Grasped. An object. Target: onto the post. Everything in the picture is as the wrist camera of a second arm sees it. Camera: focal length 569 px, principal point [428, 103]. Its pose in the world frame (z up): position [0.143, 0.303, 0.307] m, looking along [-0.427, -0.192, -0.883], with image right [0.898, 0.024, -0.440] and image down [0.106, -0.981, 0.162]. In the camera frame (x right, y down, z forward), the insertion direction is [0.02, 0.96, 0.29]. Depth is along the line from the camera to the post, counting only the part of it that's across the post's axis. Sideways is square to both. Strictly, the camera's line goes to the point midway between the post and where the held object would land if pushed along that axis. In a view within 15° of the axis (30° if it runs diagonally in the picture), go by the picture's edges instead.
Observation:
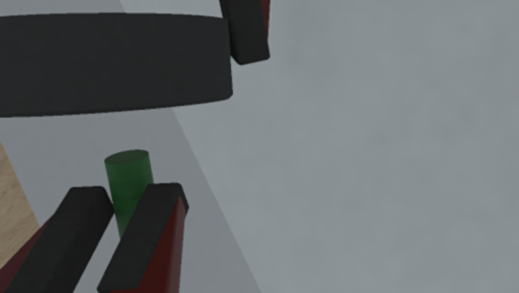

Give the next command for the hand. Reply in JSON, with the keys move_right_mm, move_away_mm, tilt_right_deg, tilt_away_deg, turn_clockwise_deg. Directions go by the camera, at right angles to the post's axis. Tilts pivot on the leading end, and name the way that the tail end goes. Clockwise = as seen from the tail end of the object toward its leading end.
{"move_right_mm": 0.0, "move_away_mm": 4.4, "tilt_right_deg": -5, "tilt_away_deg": -11, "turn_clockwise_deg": 0}

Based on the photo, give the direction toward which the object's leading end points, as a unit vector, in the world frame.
[0.11, -0.99, 0.07]

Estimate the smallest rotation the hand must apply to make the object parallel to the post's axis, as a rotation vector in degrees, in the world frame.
[10, 1, -6]

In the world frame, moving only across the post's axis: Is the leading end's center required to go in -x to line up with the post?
Yes

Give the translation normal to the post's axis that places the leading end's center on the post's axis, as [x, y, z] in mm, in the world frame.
[-3.6, 0.3, -2.4]
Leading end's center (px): [117, 105]
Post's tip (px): [126, 156]
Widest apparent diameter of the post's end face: 45 px
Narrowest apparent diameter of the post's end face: 13 px
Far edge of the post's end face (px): [125, 150]
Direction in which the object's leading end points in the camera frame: [0.04, 1.00, 0.08]

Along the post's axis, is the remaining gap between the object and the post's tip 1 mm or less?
No
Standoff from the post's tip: 13 mm
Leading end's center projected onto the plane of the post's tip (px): [128, 163]
